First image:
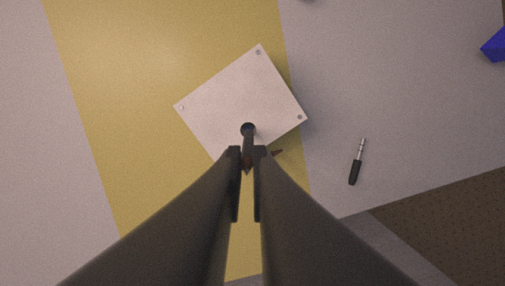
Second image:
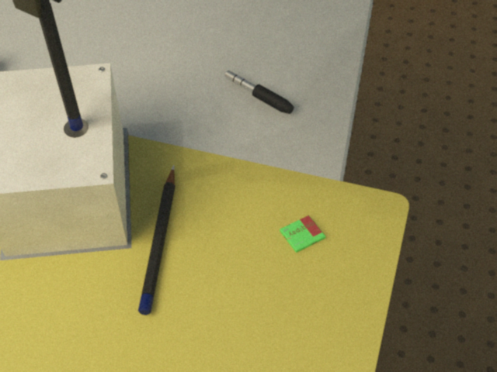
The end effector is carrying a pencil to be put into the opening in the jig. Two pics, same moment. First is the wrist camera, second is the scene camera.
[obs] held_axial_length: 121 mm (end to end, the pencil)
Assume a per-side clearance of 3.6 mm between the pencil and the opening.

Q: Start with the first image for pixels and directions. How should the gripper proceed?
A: It's lined up and straight, so slide it straight in.
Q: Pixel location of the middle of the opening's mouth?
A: (248, 130)
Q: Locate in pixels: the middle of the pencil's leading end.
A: (249, 130)
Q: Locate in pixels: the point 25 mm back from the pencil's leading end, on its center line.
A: (248, 135)
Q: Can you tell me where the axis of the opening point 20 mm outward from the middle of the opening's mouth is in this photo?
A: (248, 134)
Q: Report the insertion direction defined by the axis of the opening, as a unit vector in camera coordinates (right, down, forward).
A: [0.00, -0.22, 0.98]
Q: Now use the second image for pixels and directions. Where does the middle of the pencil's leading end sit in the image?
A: (76, 127)
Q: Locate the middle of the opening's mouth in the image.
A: (76, 127)
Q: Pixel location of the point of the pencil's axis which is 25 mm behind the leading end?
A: (69, 101)
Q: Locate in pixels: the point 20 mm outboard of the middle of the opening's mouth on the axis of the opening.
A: (70, 107)
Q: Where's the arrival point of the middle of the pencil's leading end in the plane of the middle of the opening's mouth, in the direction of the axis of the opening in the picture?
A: (76, 127)
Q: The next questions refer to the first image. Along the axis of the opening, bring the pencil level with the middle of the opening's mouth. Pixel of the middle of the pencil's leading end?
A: (249, 130)
